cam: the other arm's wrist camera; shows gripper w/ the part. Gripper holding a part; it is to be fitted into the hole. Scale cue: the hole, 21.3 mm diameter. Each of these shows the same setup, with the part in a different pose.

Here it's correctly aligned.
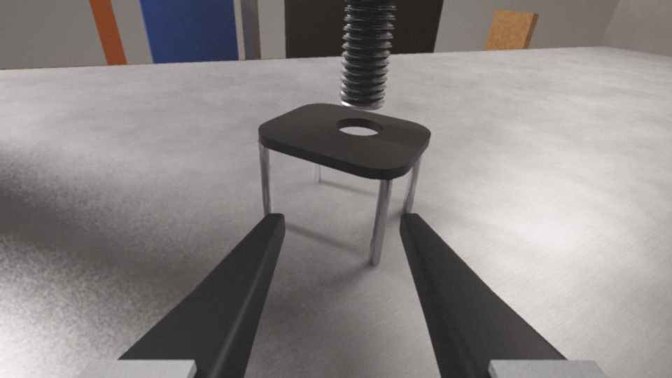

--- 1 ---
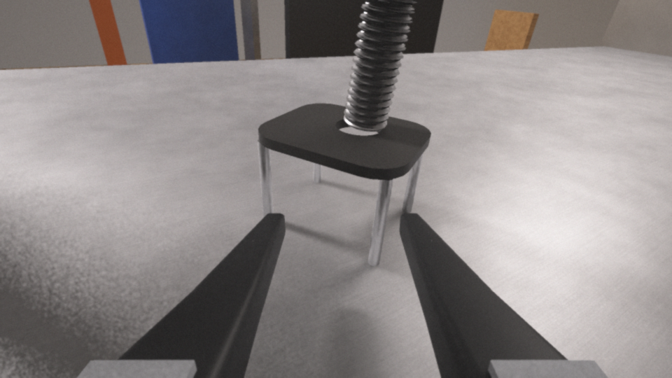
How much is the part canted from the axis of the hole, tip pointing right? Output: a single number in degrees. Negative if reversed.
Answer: -5
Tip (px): (364, 122)
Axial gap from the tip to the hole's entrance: 1.8 mm

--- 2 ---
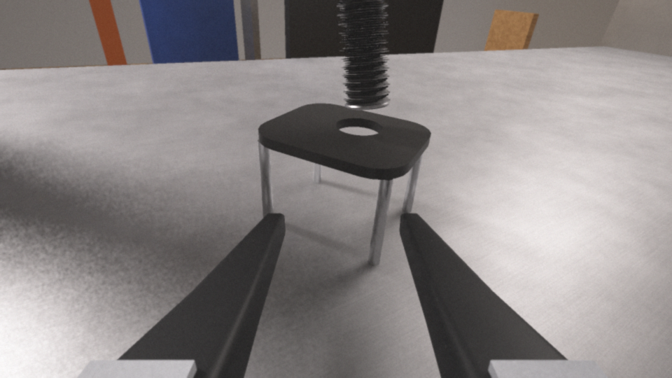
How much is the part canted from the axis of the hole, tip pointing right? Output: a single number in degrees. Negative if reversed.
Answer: 9
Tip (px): (367, 105)
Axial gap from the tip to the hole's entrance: 10.4 mm

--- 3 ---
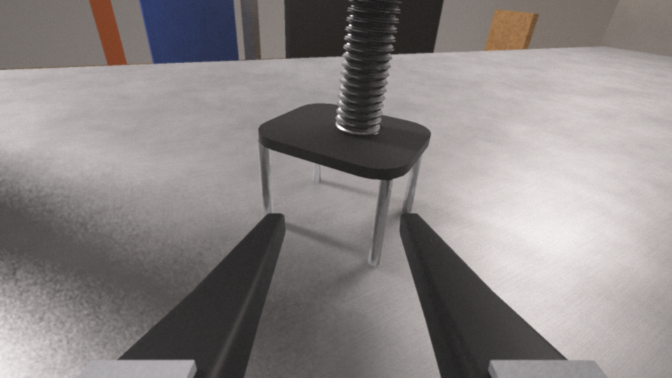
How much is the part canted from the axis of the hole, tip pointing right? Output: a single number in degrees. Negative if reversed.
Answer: -3
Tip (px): (357, 127)
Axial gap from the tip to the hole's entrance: 0.6 mm

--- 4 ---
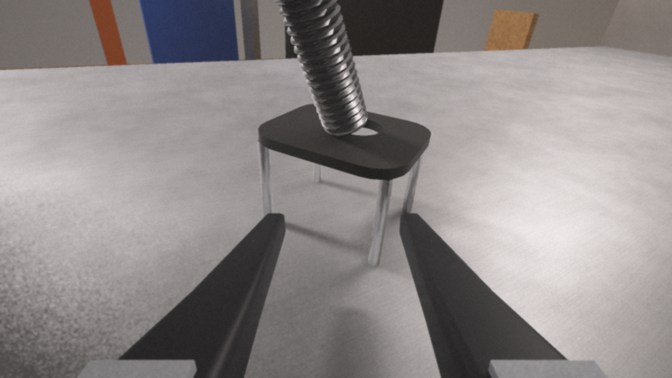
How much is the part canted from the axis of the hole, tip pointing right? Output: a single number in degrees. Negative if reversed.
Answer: 17
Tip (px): (345, 122)
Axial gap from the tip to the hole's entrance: 3.9 mm

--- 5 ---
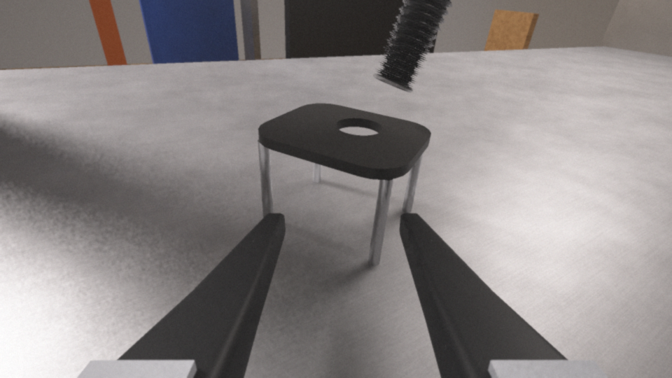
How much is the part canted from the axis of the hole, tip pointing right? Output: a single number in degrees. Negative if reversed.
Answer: -16
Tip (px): (392, 84)
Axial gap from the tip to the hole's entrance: 16.8 mm
